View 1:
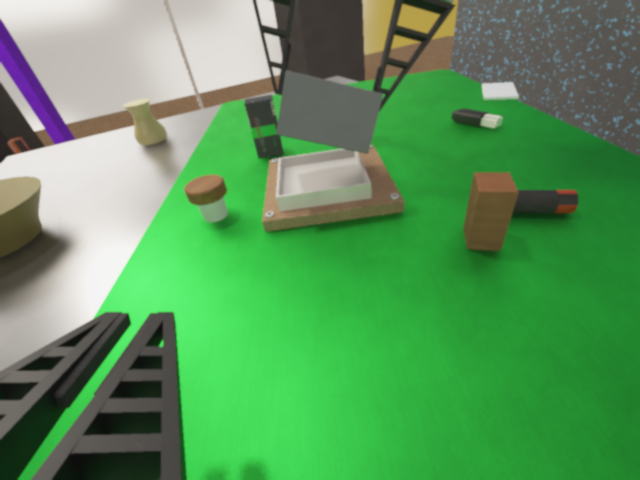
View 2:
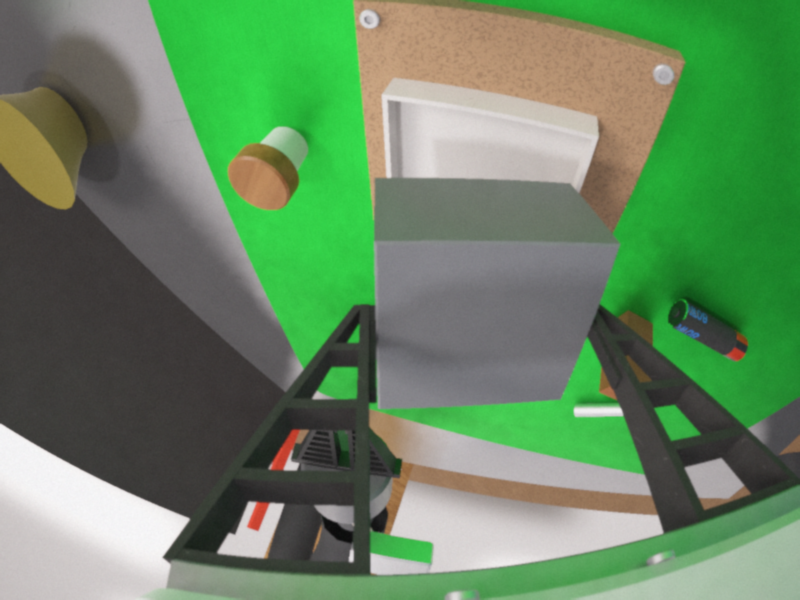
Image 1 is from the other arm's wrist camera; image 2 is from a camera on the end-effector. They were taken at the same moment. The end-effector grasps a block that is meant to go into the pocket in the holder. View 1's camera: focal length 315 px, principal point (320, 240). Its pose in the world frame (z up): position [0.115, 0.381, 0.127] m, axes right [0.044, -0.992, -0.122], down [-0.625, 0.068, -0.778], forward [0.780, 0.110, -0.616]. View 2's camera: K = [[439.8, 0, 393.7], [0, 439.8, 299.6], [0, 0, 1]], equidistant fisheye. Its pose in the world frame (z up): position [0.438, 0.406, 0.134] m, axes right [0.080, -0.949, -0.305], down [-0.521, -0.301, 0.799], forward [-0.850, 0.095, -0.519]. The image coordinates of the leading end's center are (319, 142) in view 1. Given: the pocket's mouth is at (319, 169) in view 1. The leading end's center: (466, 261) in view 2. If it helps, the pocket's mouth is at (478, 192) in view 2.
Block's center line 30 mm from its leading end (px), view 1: (328, 95)
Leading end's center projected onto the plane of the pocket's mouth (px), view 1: (323, 173)
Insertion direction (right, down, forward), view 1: [0.12, 0.78, 0.62]

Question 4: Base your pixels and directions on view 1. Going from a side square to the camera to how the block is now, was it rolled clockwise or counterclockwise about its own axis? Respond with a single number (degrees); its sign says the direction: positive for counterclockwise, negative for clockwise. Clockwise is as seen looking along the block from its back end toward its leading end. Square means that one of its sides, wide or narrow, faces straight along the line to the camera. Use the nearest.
5.3
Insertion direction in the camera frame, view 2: [0.31, -0.80, 0.52]
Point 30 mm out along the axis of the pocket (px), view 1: (314, 130)
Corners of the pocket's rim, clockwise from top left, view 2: (387, 99), (592, 139), (545, 269), (393, 234)

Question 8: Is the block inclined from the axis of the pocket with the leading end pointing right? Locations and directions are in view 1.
No

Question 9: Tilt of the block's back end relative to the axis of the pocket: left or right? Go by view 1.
Right
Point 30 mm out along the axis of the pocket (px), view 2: (459, 257)

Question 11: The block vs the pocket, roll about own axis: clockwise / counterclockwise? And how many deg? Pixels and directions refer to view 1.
0.0°
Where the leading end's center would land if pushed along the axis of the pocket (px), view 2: (480, 210)

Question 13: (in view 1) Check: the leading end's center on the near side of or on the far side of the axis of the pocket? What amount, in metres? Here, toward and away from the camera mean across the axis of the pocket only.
Near side, 0.0080 m

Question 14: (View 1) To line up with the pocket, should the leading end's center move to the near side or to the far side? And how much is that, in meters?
Far side, 0.0080 m
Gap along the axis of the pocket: 0.0243 m
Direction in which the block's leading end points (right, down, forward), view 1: [-0.20, 0.92, 0.33]

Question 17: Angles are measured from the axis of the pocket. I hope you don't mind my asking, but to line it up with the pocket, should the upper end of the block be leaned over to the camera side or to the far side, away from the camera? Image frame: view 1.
Camera side

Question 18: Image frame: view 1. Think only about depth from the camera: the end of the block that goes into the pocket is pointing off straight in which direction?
Toward the camera
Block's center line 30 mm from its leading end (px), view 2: (485, 325)

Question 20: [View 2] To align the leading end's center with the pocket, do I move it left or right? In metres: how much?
Left, 0.0025 m

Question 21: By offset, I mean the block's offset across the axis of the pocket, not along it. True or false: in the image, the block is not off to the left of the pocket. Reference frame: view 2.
True
